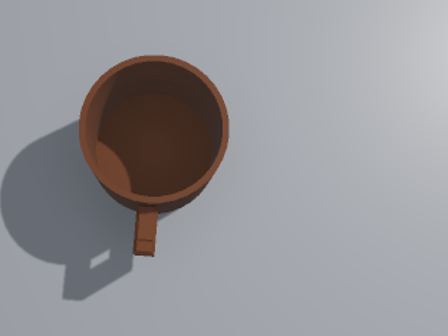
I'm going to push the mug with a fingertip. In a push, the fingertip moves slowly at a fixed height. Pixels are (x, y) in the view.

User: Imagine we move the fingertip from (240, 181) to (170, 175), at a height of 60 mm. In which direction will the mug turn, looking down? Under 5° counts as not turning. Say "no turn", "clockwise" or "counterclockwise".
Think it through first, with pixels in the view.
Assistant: In the view, it goes mostly left.
The center of mass is at (153, 152). Projected to the push's height, it's at (153, 144).
The push's line passes below the center of mass.
Pushing left, below the center of mass, turns it clockwise.
Answer: clockwise
